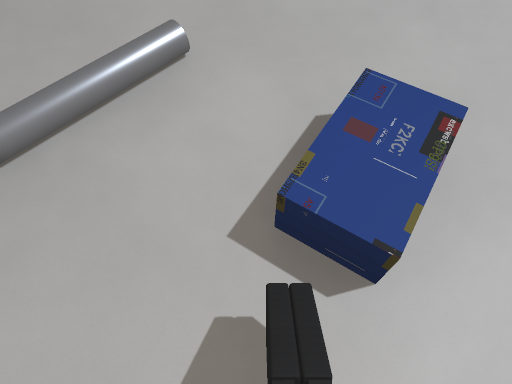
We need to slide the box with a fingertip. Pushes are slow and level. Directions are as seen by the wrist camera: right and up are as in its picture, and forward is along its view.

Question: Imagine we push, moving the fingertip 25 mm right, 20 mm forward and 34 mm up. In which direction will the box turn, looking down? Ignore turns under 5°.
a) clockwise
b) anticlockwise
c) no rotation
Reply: c

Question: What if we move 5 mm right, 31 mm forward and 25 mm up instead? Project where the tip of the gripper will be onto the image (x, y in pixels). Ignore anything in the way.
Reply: [293, 225]
